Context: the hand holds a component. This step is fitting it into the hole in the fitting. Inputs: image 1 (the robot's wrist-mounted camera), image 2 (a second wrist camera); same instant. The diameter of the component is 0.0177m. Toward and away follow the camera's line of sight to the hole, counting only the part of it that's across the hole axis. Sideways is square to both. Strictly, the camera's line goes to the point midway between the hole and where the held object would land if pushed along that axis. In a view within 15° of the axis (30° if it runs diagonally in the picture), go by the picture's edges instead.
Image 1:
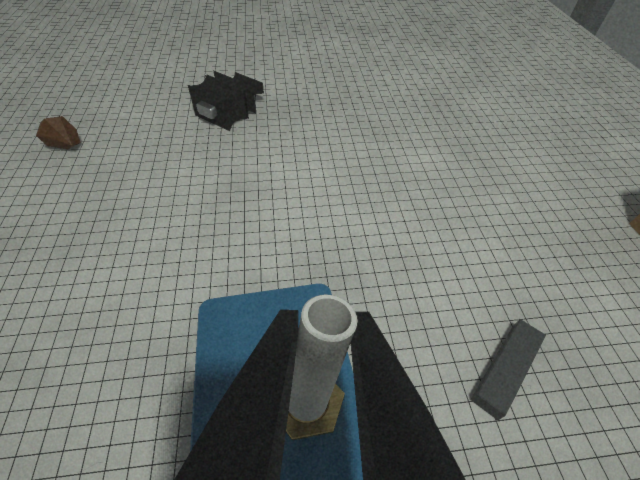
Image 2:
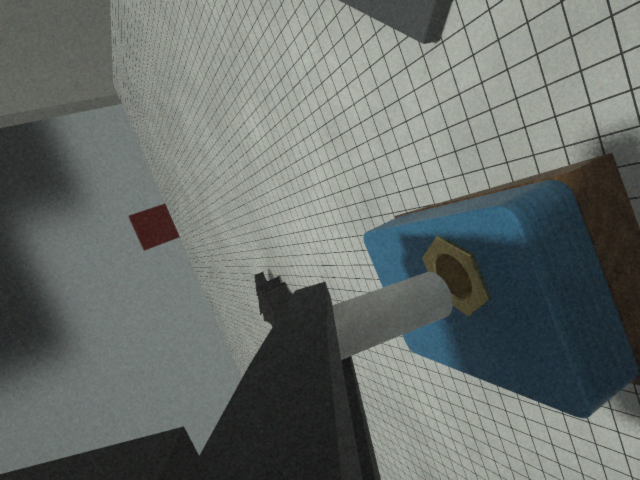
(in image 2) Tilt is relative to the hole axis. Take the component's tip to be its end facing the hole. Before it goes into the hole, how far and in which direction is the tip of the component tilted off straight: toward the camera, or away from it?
4° away from the camera

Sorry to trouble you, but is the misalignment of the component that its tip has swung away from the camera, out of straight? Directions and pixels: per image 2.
Yes

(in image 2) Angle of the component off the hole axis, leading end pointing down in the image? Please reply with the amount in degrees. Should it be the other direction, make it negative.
7

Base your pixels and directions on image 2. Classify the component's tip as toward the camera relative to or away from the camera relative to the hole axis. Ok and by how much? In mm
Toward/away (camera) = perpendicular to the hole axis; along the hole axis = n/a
Toward, 5.0 mm

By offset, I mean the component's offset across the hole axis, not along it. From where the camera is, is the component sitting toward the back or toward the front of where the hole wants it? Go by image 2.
front
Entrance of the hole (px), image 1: (306, 399)
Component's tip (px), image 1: (306, 399)
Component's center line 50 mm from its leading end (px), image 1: (325, 330)
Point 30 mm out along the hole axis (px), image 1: (305, 365)
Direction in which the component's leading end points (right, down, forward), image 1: [-0.14, 0.73, 0.67]
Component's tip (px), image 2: (435, 294)
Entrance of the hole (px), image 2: (451, 277)
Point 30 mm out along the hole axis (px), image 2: (391, 310)
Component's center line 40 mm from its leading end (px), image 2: (341, 330)
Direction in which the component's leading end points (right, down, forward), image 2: [0.90, -0.25, 0.34]
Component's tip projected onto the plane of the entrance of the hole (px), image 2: (462, 279)
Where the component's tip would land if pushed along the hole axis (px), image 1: (307, 412)

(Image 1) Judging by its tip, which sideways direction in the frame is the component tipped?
Left

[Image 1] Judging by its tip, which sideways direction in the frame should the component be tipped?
Right
